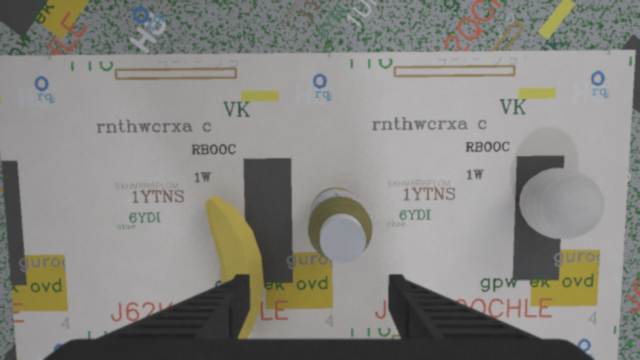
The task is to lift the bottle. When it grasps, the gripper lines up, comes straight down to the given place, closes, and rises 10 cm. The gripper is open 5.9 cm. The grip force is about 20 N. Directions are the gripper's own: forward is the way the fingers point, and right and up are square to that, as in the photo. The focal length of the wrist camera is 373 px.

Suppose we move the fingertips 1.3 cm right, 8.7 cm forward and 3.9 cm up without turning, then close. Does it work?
No
